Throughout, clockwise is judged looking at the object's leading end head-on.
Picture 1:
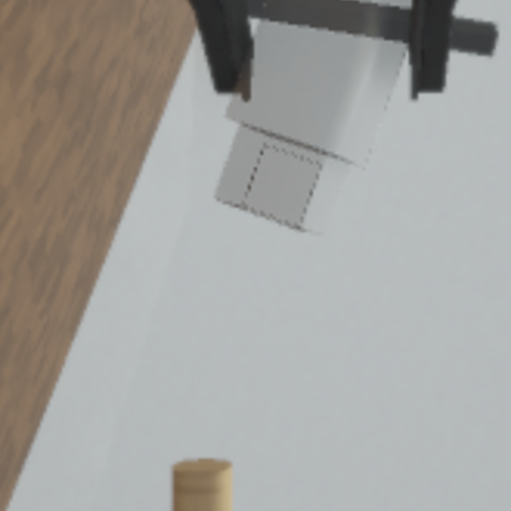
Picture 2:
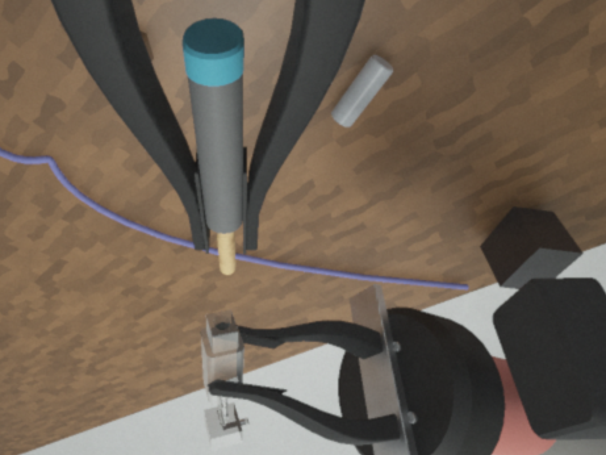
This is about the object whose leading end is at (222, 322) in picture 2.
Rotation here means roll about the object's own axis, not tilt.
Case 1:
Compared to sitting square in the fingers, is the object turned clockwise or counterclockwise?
counterclockwise
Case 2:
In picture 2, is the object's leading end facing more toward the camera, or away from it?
toward
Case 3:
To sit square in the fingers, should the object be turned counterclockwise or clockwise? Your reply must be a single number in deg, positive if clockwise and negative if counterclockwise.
+16
